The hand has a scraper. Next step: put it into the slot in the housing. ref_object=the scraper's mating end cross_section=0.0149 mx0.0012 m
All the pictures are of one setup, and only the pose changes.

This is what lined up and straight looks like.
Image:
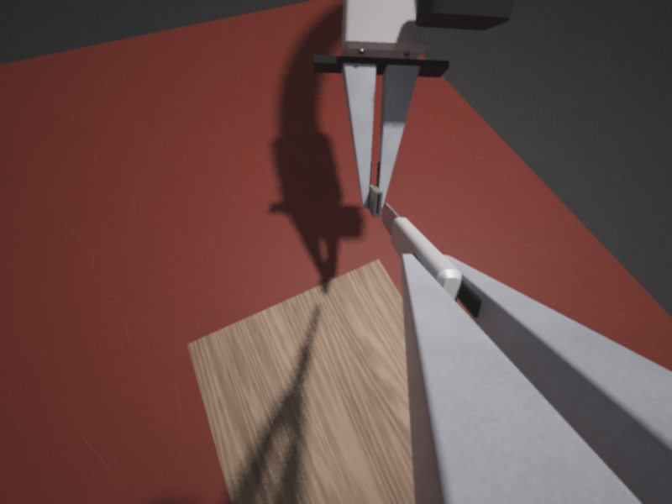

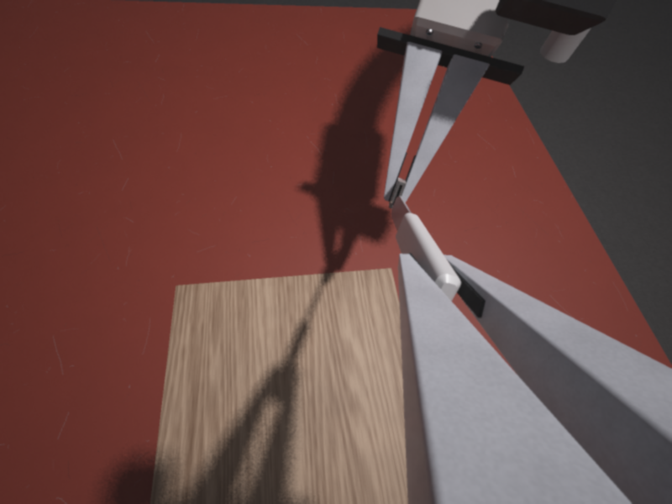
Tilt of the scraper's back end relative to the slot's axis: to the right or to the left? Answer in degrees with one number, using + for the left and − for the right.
-7.6
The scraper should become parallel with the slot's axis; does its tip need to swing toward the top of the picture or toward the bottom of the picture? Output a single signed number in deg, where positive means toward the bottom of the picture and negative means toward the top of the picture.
7.1

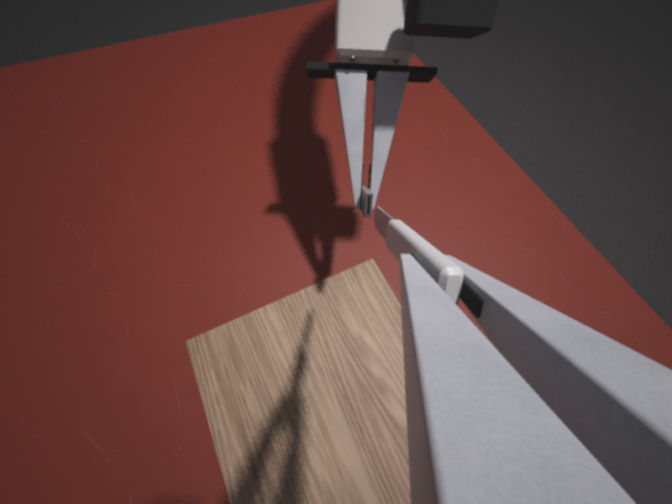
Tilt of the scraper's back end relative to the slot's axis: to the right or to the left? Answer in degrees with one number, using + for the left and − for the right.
-3.1
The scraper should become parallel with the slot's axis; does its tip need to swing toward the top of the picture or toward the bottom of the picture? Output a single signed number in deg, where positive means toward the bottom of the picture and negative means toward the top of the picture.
-1.6
